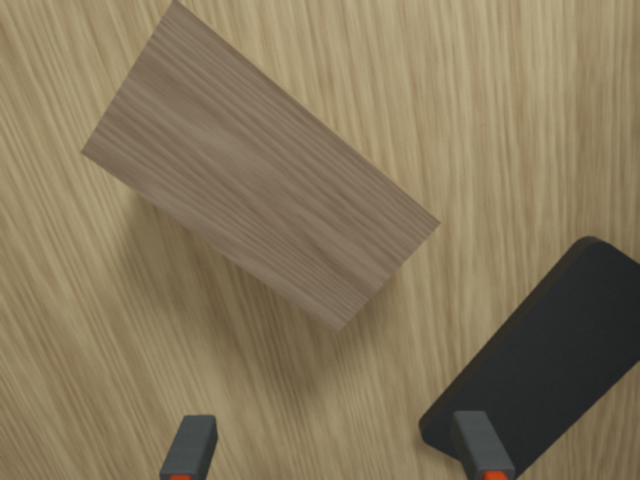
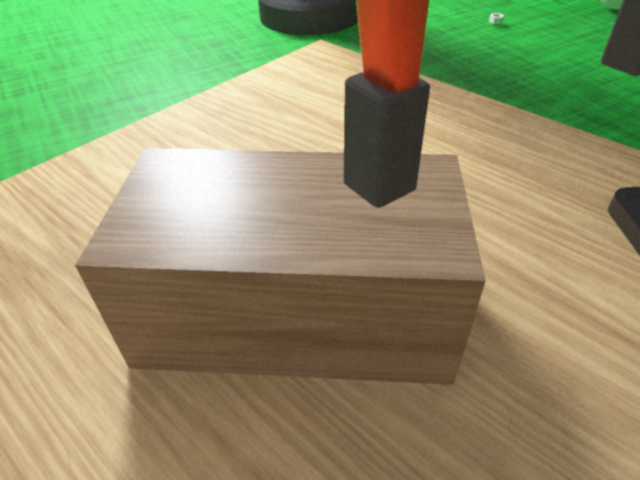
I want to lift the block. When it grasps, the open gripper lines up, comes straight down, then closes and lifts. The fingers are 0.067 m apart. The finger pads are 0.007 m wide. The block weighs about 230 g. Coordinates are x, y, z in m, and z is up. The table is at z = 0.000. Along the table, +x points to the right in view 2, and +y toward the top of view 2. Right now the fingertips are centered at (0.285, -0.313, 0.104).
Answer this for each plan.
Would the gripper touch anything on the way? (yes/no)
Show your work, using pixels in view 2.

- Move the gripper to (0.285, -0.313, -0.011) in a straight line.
Path of the gripper's tip: (523, 116) to (441, 401)
Height above the table: 0.104 m to -0.011 m
After 0.104 m, a finger hits the table at (517, 343).
Answer: yes
